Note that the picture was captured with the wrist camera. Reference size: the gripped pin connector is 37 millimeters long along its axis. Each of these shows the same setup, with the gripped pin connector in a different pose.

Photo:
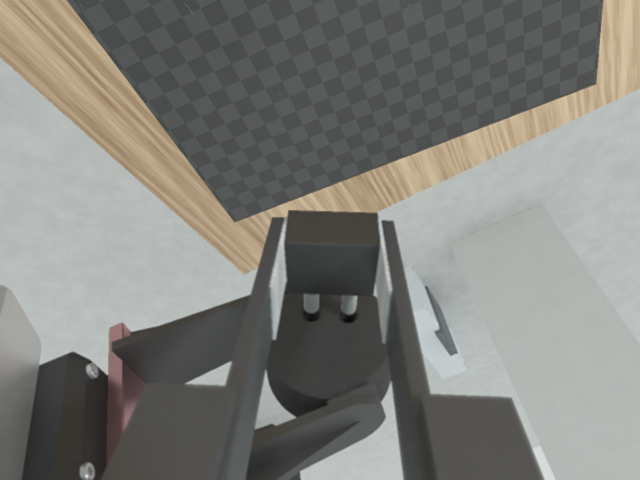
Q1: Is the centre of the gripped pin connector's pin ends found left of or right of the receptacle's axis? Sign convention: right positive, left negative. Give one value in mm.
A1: 0
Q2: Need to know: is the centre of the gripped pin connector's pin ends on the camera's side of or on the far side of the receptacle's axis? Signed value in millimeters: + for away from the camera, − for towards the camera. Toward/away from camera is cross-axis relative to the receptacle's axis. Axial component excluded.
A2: 0
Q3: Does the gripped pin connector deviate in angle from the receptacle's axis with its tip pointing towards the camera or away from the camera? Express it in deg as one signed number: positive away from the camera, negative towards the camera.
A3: 0.0
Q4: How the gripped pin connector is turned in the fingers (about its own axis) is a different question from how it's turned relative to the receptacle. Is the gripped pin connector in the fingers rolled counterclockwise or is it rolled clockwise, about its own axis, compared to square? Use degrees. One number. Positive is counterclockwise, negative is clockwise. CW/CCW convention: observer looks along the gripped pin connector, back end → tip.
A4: 0.0
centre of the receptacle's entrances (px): (329, 313)
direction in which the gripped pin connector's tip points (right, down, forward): [0.00, 0.70, 0.72]
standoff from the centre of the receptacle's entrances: 3 mm

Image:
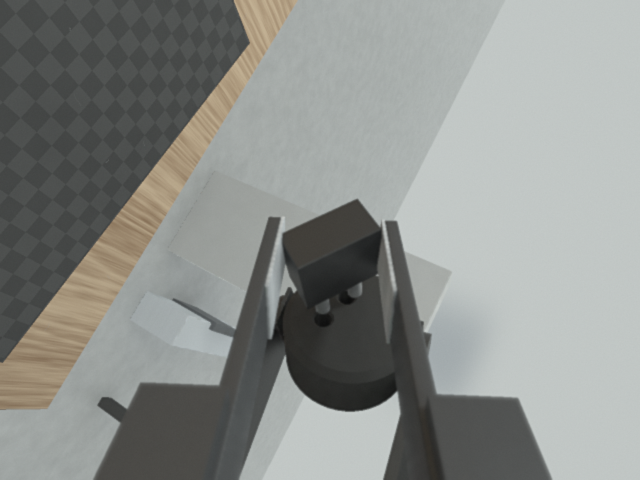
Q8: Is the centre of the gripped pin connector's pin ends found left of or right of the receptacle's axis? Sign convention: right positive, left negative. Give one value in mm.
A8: 1
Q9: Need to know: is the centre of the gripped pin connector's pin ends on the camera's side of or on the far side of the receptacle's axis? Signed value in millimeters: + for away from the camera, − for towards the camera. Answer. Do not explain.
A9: 2
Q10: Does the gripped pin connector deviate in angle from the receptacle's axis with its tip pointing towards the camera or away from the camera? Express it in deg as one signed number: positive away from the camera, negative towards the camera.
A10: 7.6
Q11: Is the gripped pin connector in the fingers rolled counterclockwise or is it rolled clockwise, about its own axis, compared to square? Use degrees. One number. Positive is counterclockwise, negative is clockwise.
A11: 29.3
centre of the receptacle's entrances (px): (335, 307)
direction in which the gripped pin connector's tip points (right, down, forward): [0.11, 0.60, 0.79]
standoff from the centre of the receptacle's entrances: 2 mm

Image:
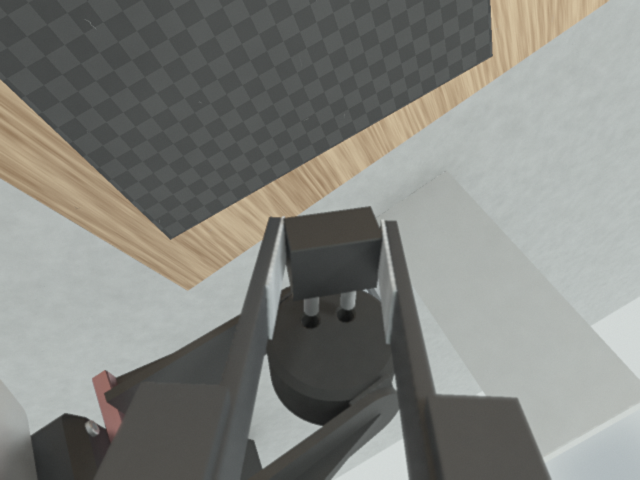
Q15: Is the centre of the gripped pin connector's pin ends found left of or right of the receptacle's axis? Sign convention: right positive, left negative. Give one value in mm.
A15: 0
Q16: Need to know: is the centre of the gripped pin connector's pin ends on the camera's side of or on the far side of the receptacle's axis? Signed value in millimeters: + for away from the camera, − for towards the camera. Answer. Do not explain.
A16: 0
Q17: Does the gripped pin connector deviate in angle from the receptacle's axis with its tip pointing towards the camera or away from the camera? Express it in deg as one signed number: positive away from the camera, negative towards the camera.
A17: 0.0
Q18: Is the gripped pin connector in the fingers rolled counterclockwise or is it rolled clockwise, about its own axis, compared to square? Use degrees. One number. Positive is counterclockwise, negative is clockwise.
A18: 14.0
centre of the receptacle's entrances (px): (327, 317)
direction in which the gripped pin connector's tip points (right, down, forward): [-0.01, 0.69, 0.73]
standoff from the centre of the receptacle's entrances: 6 mm

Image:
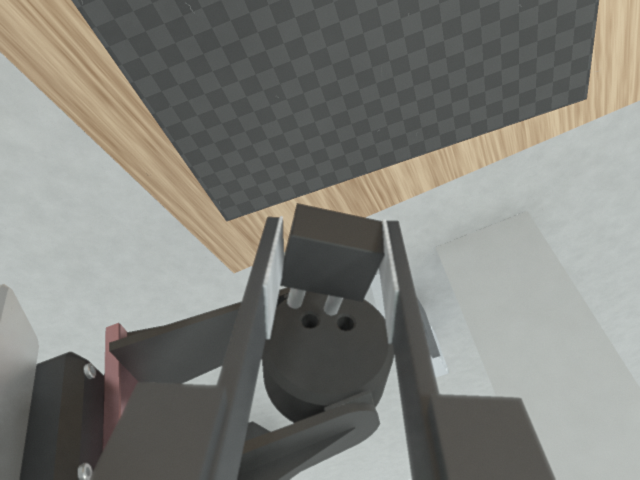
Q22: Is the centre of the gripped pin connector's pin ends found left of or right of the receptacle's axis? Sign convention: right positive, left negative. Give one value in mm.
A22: -5
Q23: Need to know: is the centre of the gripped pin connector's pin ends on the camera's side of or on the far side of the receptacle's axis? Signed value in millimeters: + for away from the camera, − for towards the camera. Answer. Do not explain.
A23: 0
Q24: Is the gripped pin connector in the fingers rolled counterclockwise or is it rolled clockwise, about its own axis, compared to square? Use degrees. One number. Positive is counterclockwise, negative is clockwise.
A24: -2.0
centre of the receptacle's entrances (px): (327, 321)
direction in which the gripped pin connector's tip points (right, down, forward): [-0.21, 0.67, 0.71]
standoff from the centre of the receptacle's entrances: 8 mm

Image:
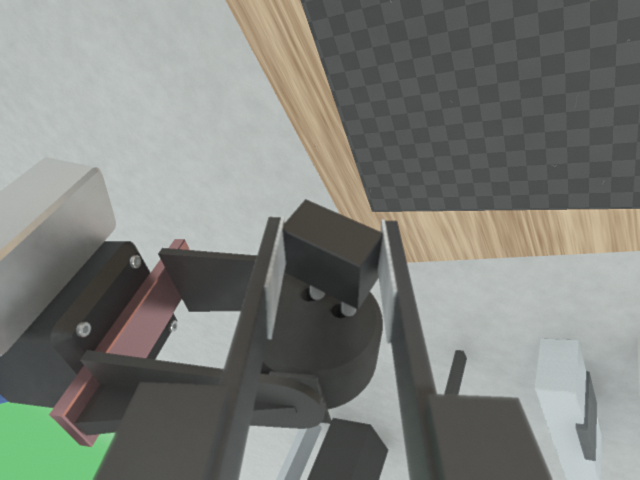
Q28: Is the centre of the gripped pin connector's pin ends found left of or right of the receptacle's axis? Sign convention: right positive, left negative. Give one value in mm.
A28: 3
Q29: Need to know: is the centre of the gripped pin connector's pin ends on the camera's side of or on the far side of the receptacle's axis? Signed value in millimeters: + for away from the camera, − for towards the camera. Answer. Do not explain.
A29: 0
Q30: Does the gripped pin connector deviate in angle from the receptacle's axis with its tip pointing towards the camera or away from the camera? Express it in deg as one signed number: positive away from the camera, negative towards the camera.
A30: 5.7
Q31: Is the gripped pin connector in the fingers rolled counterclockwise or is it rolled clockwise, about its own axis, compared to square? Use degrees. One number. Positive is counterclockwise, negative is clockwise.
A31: -29.7
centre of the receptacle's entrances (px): (324, 301)
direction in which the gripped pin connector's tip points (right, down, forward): [0.03, 0.62, 0.78]
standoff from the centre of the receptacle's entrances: 1 mm

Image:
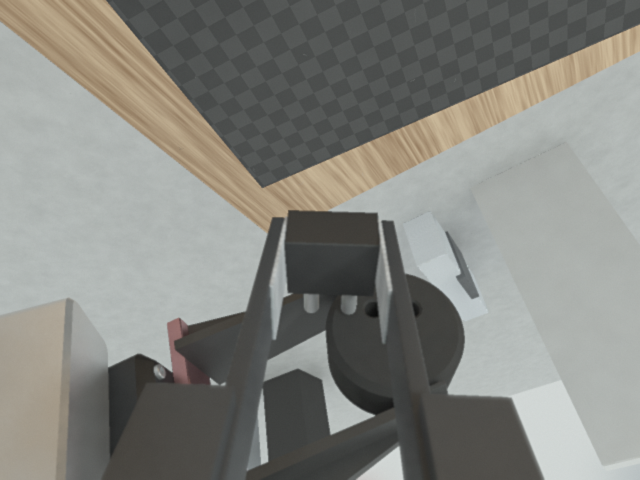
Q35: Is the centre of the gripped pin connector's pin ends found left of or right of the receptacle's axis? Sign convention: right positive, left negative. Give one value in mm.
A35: -20
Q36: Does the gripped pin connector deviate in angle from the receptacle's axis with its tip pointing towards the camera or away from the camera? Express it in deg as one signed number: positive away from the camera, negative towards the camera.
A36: -6.8
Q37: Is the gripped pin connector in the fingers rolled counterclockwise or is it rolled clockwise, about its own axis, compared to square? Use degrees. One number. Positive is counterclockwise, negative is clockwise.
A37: 0.0
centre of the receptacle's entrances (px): (392, 308)
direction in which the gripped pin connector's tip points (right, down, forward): [0.00, 0.70, 0.72]
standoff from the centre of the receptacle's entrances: 1 mm

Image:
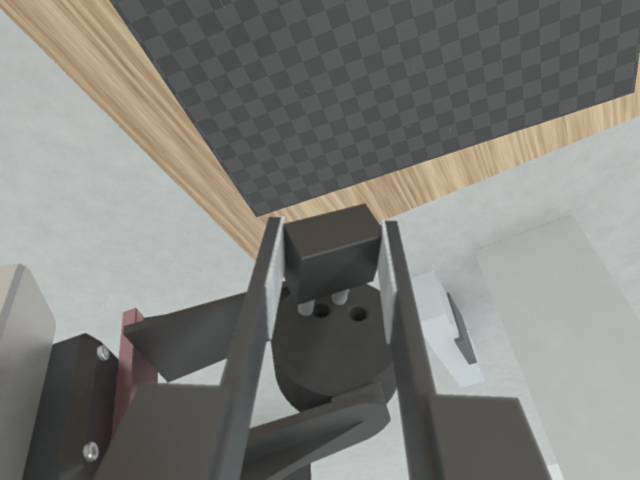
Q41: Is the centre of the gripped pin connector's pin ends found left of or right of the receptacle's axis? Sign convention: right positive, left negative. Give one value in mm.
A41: -6
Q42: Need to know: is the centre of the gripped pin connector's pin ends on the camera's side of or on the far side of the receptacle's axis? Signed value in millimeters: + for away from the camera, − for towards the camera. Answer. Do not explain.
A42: 1
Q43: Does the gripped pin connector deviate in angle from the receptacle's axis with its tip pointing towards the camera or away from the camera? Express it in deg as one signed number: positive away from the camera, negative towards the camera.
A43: 2.9
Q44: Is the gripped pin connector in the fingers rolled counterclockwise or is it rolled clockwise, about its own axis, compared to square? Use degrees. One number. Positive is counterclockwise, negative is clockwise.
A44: 25.9
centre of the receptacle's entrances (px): (339, 310)
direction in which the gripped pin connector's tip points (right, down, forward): [-0.09, 0.65, 0.75]
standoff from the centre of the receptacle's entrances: 1 mm

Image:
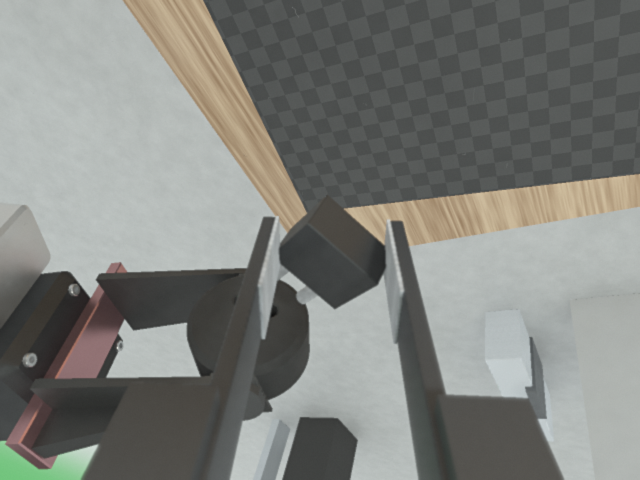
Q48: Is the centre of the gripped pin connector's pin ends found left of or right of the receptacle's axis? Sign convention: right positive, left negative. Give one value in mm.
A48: 12
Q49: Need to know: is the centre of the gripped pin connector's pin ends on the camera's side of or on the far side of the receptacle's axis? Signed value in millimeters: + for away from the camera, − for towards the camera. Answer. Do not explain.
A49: -9
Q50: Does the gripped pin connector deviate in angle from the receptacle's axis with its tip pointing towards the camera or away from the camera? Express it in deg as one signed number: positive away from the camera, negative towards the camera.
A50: 19.9
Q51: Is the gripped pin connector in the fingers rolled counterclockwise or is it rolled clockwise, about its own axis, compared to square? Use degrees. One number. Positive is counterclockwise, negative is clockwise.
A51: -26.1
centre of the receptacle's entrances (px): (255, 304)
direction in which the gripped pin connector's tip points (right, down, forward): [-0.52, 0.42, 0.74]
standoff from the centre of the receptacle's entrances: 20 mm
